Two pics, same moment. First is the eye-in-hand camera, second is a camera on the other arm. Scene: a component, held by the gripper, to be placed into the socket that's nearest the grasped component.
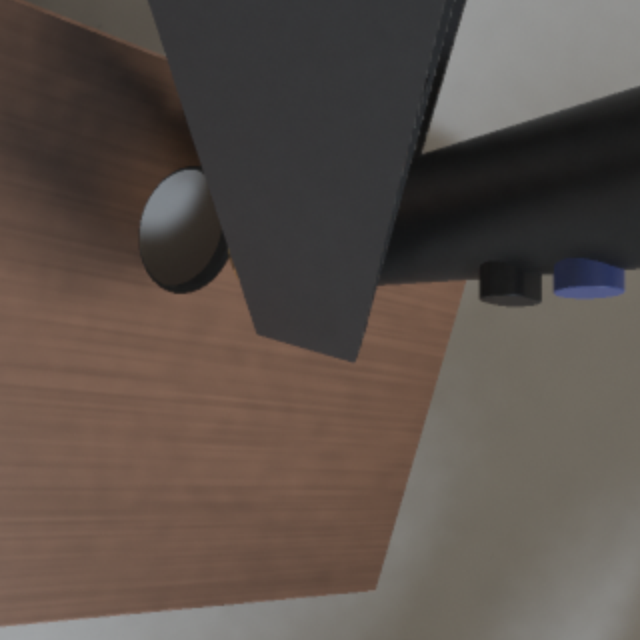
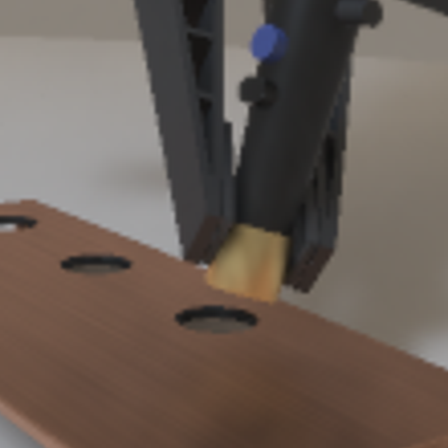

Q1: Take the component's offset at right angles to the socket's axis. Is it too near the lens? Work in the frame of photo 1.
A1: No
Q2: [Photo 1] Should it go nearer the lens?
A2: Yes
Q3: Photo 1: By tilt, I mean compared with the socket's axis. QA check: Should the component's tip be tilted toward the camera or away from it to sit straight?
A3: The tip should be tilted 2.8° toward the camera.
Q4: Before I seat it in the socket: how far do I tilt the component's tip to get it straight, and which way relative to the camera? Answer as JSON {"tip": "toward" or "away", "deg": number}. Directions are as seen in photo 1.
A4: {"tip": "toward", "deg": 2.8}
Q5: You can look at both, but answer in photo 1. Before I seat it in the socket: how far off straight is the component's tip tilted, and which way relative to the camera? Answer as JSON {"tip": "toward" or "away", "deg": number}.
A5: {"tip": "away", "deg": 2.8}
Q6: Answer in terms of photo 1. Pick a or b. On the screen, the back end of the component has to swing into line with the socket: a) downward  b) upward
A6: a
